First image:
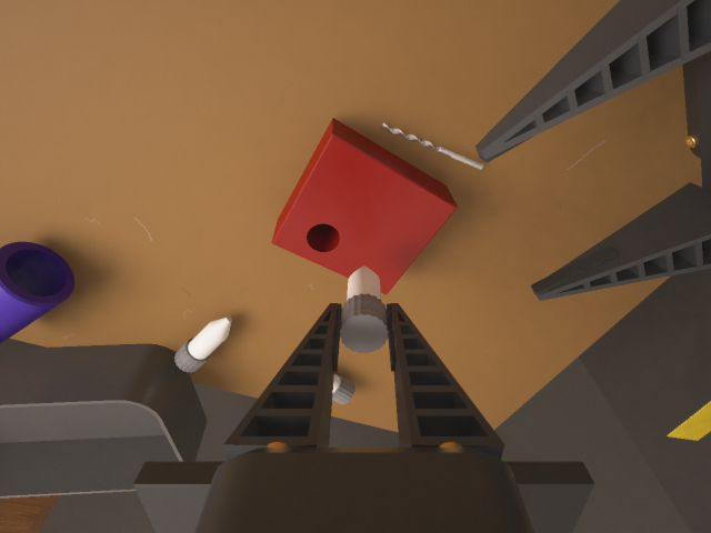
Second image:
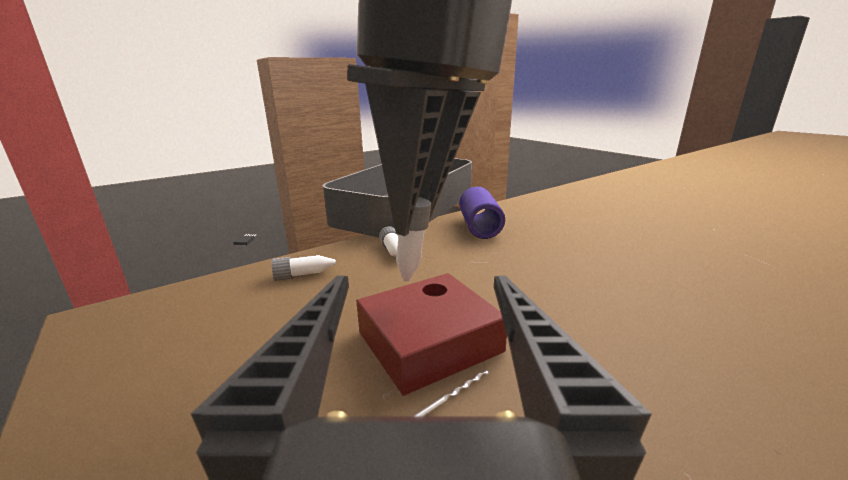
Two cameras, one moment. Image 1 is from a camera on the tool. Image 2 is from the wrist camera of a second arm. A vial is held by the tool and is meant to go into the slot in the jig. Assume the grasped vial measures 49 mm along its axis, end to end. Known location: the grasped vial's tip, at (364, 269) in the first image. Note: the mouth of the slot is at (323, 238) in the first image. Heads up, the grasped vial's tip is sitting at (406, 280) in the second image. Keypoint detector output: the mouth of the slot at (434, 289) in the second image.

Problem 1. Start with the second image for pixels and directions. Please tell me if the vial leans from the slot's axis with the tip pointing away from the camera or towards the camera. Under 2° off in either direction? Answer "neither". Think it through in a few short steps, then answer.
Tip at (406, 280)
30 mm back along its center line: (411, 233)
If it were straight, that would be at (404, 232)
The difference has a component of 0.3 px towards the camera
At about 0.68 px/mm, that's 0.3 / 0.68 = 0.4 mm
Its back end leans asin(0.4 / 30) = 1° that way, so its tip points away from the camera
Answer: neither

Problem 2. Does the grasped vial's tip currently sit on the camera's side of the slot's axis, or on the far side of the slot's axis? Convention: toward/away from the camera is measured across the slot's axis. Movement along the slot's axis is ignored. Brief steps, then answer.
The second image: tip at (406, 280), slot at (434, 289)
The first image: tip at (364, 269), slot at (323, 238)
Let g be the gap along the axis, d the offset away from the second image's camera, and s the offset to the right in the second image
s ≈ -17.3 mm
In the second image it looks 5.6 mm out along the axis: 0.86 g + 0.51 d + 0.02 s = 5.6
In the first image it looks 19.9 mm across the axis (right is positive): -0.81 d - 0.59 s = 19.9
Solving: g = 14.0 mm, d = -12.0 mm
Answer: Camera's side

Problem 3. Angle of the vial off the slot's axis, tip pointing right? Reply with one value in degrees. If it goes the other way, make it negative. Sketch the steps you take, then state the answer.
Tip at (406, 280)
30 mm back along its center line: (411, 233)
If it were straight, that would be at (404, 232)
The difference has a component of 7.0 px right
At about 1.8 px/mm, that's 7.0 / 1.8 = 3.9 mm
Its back end leans asin(3.9 / 30) = 7° that way, so its tip points left
Answer: -7

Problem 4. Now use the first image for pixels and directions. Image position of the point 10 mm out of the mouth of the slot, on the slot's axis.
(322, 249)

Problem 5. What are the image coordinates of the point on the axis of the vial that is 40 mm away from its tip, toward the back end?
(364, 320)

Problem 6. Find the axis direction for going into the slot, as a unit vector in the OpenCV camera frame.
[-0.05, -0.58, 0.81]

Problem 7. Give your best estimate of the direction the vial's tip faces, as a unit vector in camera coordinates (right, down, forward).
[0.00, -0.48, 0.88]

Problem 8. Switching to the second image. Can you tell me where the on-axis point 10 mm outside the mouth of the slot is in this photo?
(434, 275)

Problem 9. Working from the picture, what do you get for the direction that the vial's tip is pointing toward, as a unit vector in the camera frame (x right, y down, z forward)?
[-0.11, 0.91, 0.40]

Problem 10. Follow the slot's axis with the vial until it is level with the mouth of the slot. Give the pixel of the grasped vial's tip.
(406, 300)

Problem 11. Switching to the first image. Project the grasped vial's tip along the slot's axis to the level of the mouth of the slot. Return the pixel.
(362, 252)

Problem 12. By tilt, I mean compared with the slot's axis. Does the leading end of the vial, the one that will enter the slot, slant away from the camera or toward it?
away

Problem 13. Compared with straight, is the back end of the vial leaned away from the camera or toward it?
Toward the camera

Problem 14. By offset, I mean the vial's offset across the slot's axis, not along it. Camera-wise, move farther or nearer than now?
Nearer

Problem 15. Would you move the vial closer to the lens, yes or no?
Yes
